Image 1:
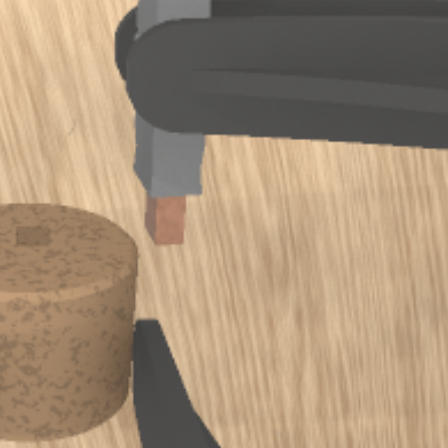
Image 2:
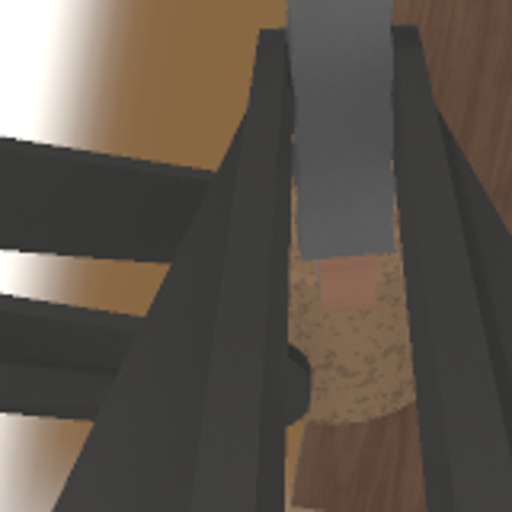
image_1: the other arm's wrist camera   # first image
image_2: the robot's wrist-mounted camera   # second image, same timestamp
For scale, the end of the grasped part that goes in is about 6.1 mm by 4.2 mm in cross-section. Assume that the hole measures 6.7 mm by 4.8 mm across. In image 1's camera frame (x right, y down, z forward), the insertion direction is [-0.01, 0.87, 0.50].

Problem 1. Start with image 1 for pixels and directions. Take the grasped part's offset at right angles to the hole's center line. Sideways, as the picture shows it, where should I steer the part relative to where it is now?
Further left
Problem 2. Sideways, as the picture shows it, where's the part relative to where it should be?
Too far right
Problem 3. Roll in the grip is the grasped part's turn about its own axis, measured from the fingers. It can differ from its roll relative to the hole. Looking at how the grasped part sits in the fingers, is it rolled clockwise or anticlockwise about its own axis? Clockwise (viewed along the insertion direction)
anticlockwise
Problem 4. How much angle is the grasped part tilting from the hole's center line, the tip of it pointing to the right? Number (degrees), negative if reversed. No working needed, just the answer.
1
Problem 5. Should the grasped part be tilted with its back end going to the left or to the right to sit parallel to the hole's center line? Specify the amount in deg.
right, 1°
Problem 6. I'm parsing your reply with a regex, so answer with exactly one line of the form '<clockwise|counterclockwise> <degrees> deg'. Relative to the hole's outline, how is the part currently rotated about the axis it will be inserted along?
counterclockwise 7 deg
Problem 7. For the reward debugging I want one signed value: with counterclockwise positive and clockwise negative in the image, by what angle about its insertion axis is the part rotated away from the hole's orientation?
7°
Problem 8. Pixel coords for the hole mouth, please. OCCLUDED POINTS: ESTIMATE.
[32, 235]
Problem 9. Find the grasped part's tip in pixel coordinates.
[163, 235]
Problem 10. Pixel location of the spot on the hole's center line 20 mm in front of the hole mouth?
[32, 104]
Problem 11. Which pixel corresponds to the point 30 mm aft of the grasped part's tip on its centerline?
[172, 36]
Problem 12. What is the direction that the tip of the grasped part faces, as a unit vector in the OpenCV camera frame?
[0.02, 0.85, 0.53]
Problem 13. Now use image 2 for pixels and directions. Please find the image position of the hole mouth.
[351, 207]
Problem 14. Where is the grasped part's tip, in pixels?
[346, 300]
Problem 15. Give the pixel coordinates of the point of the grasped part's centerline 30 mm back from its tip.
[339, 64]
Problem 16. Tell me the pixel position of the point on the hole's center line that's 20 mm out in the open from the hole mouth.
[353, 68]
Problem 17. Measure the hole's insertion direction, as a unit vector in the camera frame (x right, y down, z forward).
[-0.03, 0.90, 0.44]
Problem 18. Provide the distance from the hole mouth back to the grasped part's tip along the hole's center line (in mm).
0.3 mm
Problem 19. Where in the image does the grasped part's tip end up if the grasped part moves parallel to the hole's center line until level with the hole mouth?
[346, 302]
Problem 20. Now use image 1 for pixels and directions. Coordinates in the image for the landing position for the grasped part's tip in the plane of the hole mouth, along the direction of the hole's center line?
[163, 237]
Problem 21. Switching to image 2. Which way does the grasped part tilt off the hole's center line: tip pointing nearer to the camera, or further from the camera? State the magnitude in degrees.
nearer, 1°
